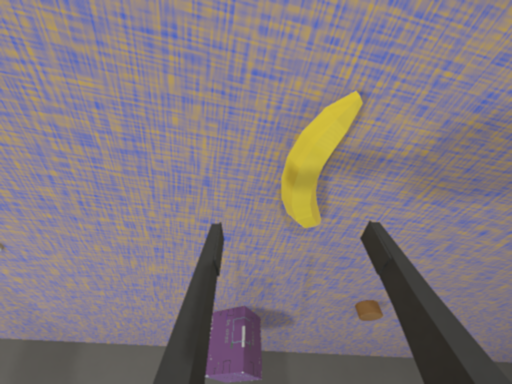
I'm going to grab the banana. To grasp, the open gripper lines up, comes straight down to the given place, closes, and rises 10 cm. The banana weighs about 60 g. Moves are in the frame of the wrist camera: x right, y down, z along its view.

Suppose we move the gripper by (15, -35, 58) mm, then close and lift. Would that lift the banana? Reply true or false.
true

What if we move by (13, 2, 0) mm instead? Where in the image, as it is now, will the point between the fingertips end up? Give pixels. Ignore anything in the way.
(316, 234)

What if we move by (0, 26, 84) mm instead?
(278, 241)

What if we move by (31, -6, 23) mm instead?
(332, 214)

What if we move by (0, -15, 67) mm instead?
(280, 199)
